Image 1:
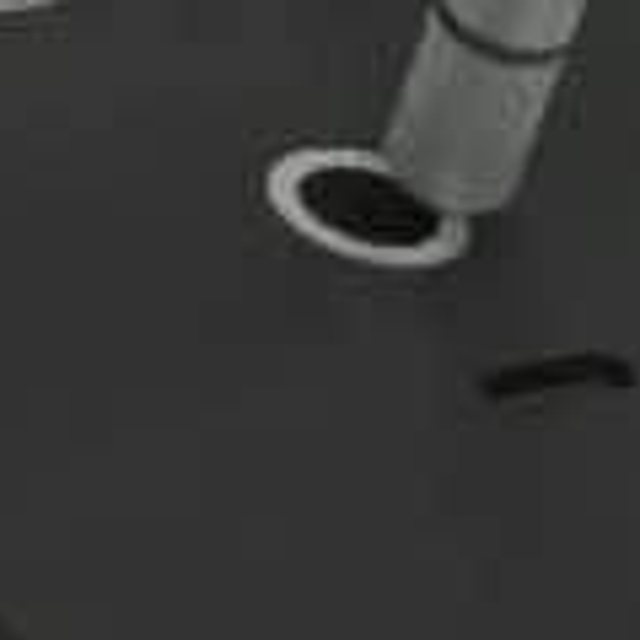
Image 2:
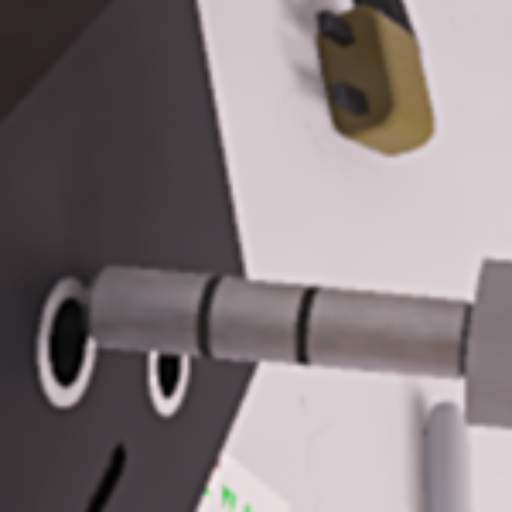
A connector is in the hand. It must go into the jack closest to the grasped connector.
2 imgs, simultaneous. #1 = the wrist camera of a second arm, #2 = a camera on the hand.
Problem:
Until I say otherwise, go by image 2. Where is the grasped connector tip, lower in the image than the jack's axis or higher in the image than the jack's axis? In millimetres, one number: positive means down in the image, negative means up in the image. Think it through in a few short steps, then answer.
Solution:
Tip at [93, 305], jack at [67, 342]
Gap along the axis ≈ 0.3 mm
Pushed straight in, it lands at [89, 305]
Its miss has a component of 37.4 px up in the image
Scale that way ≈ 13.08 px/mm
Offset = 37.4 / 13.08 = 2.9 mm
Final answer: -2.9

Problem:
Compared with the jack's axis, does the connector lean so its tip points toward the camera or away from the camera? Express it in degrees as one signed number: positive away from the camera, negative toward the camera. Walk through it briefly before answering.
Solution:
If it were straight, the connector would be seen about 67° from end-on
It's seen about 69° from end-on
Its tail end leans 69 - 67 = 2° away from the camera, so its tip points toward the camera
Final answer: -2

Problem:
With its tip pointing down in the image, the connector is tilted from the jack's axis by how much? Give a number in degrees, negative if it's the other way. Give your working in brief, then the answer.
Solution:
Tip at [93, 305]
20 mm back along its center line: [349, 329]
If it were straight, that would be at [349, 308]
The difference has a component of 20.5 px down in the image
At about 12.82 px/mm, that's 20.5 / 12.82 = 1.6 mm
Its tail end leans asin(1.6 / 20) = 5° that way, so its tip points up in the image
Final answer: -5

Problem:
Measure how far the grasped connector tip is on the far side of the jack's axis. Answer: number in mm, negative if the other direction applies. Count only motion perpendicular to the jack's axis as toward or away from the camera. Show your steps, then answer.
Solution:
Image 2: tip at [93, 305], jack at [67, 342]
Image 1: tip at [442, 185], jack at [368, 207]
Let g be the gap along the axis, d the offset away from image 2's camera, and s the offset downward in image 2
s ≈ -2.9 mm
In image 2 it looks 1.7 mm out along the axis: 0.92 g + 0.4 d + 0.01 s = 1.7
In image 1 it looks 3.0 mm across the axis (right is positive): 0.99 d + 0.15 s = 3.0
Solving: g = 0.4 mm, d = 3.5 mm
Final answer: 3.5

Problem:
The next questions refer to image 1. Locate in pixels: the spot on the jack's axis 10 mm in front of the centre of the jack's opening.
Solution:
[424, 15]

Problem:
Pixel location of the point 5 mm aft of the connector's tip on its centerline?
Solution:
[474, 97]

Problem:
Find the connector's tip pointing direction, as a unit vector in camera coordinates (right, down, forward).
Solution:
[-0.29, 0.65, 0.70]

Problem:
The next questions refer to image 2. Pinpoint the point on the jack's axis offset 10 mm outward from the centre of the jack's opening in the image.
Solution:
[200, 344]

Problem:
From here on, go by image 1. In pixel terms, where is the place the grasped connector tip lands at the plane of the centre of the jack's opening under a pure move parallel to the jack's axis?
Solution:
[440, 192]

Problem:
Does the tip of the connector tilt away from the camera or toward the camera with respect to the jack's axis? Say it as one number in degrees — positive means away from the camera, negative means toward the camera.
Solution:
4
